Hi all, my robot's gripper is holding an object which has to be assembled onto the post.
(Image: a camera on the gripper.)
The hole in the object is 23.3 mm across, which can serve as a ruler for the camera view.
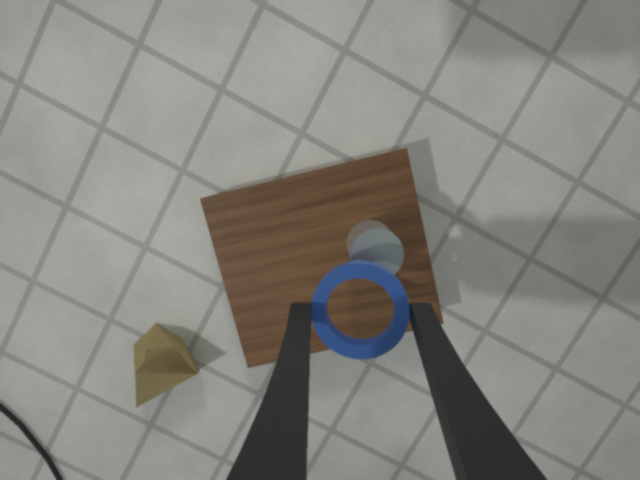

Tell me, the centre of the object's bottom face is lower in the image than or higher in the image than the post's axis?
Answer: Lower

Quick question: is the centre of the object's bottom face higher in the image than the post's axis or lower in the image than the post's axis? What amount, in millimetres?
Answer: Lower, 16.3 mm

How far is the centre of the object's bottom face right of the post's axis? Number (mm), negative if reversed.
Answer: -6.7

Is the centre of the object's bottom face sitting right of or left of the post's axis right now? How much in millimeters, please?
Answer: Left, 6.7 mm

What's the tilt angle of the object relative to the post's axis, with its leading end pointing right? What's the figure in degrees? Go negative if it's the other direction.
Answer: 8

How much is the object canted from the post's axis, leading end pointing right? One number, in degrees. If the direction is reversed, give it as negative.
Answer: 8

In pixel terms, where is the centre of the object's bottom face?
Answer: (360,306)

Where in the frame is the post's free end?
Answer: (376,255)

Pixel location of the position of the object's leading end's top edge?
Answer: (361,260)

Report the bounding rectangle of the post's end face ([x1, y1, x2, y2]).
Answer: [350, 228, 403, 281]

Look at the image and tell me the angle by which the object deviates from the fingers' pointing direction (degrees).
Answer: 20°

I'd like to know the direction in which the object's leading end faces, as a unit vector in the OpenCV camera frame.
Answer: [0.14, -0.12, 0.98]

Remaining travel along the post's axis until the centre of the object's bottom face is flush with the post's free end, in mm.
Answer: Hard to tell when looking along the axis: probably 6 to 24 mm. A side view would settle it.

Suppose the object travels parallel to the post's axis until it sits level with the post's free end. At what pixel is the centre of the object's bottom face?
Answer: (358,298)
